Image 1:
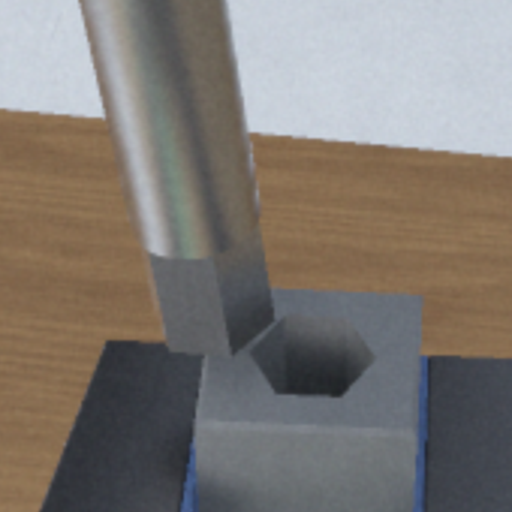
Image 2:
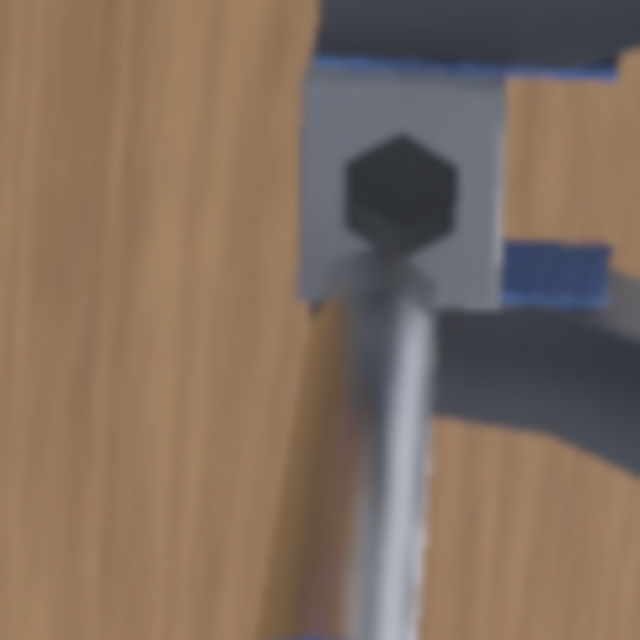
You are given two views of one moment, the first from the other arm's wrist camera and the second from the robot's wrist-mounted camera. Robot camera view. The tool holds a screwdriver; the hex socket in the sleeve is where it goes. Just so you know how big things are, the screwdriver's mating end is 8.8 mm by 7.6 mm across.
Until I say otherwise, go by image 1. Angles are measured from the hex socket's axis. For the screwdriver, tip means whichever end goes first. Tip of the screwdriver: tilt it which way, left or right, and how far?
6° to the left
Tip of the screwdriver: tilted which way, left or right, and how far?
6° to the right
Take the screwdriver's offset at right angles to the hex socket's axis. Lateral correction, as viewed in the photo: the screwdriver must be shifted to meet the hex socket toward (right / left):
Right
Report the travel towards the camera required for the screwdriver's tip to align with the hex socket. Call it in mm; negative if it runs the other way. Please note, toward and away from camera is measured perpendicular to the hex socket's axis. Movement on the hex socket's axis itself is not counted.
2
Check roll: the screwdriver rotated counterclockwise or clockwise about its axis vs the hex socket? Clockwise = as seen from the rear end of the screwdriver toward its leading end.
Clockwise
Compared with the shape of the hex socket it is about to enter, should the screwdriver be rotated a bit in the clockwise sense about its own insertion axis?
No
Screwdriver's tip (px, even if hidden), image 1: [215, 321]
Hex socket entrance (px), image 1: [312, 355]
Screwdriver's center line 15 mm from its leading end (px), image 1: [184, 157]
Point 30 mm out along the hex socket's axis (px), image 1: [312, 5]
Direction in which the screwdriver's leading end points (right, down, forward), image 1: [0.05, 0.71, 0.71]
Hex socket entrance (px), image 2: [400, 197]
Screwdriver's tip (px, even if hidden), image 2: [376, 300]
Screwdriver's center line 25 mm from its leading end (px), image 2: [360, 434]
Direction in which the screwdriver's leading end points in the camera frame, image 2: [0.01, -0.48, 0.88]
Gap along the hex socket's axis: 2 mm
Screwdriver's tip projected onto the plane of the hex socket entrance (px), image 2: [377, 295]
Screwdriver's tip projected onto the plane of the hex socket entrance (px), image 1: [216, 336]
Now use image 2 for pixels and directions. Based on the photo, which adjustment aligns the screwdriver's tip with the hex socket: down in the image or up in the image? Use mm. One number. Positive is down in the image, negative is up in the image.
-7
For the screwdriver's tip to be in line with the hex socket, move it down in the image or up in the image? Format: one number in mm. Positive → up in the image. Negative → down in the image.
7
